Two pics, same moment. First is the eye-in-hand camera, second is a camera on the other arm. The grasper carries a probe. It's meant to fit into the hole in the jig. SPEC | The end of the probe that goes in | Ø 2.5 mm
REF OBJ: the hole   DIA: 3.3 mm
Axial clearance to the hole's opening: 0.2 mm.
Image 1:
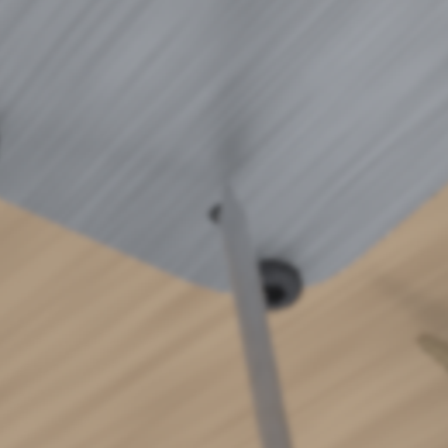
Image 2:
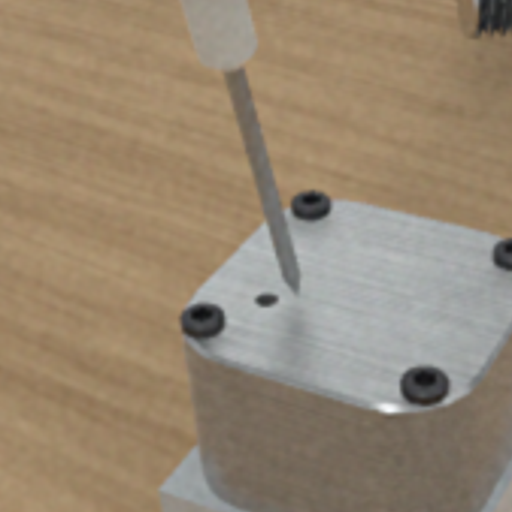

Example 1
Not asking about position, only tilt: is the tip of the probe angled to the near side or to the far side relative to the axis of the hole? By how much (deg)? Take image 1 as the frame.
9° to the near side
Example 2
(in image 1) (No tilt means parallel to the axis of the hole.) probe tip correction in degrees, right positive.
9
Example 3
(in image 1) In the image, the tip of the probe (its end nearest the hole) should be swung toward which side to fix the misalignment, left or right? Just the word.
right
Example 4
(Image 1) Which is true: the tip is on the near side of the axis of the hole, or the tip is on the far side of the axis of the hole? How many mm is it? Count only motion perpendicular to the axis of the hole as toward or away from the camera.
4 mm to the near side
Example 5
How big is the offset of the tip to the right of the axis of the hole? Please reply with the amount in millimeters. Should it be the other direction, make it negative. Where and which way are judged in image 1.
0
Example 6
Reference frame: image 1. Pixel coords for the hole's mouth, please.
(226, 214)
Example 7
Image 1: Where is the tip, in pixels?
(226, 183)
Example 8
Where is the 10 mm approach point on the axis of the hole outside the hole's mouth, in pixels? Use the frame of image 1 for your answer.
(226, 300)
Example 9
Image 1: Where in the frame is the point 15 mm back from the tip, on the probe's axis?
(254, 331)
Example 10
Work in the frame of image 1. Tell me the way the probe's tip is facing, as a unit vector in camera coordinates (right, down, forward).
[-0.23, -0.88, 0.41]
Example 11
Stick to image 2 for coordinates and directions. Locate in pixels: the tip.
(297, 295)
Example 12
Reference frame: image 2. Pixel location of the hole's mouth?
(266, 300)
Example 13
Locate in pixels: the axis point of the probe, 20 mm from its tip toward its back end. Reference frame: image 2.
(266, 186)
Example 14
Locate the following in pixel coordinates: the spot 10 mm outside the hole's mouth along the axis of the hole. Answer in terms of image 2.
(261, 239)
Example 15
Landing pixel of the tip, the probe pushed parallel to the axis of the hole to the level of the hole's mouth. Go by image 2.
(297, 296)
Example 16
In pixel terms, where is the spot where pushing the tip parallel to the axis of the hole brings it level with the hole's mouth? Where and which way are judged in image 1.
(226, 181)
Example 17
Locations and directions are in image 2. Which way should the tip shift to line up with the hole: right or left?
Left
